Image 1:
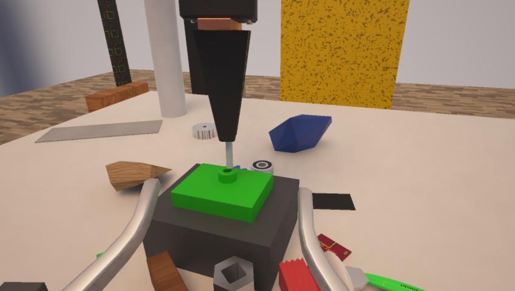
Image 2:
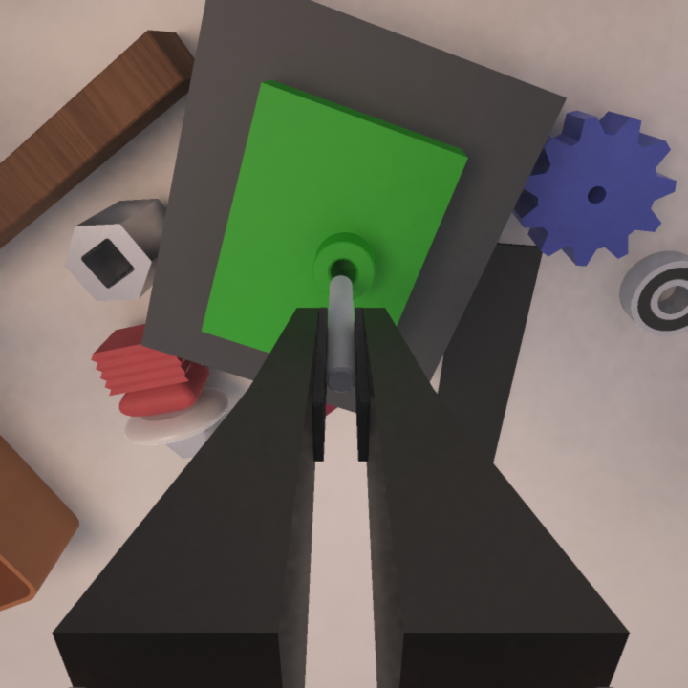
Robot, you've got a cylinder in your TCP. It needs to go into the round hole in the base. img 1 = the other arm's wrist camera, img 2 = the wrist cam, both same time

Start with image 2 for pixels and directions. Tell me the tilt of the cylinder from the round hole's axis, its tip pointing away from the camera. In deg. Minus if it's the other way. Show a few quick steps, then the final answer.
If it were straight, the cylinder would be seen about 22° from end-on
It's seen about 23° from end-on
Its rear end leans 23 - 22 = 1° further from the camera, so its tip points nearer to the camera
Final answer: -1

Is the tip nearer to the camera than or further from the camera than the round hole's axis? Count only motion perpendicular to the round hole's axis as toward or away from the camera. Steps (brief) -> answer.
Image 2: tip at (340, 285), round hole at (343, 272)
Image 1: tip at (229, 167), round hole at (227, 170)
Let g be the gap along the axis, d the offset away from image 2's camera, and s the offset to the right in image 2
s ≈ 0.0 mm
In image 2 it looks 3.2 mm out along the axis: 0.35 g + 0.94 d = 3.2
In image 1 it looks 1.8 mm out along the axis: 0.88 g - 0.15 d + 0.46 s = 1.8
Solving: g = 2.5 mm, d = 2.5 mm
Final answer: further

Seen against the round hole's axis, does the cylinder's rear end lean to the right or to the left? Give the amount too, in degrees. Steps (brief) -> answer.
Tip at (340, 285)
30 mm back along its center line: (340, 341)
If it were straight, that would be at (331, 338)
The difference has a component of 9.6 px to the right
At about 4.77 px/mm, that's 9.6 / 4.77 = 2.0 mm
Its rear end leans asin(2.0 / 30) = 4° that way, so its tip points to the left
Final answer: right, 4°
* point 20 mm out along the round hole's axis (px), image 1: (225, 148)
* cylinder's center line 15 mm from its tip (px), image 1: (229, 151)
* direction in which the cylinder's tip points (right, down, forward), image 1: [0.00, 0.93, 0.36]
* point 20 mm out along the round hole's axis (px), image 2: (337, 303)
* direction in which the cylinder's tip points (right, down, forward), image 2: [0.00, -0.48, 0.88]
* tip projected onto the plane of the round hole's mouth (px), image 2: (341, 281)
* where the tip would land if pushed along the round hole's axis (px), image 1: (229, 170)

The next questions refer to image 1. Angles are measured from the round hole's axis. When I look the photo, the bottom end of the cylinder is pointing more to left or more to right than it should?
left
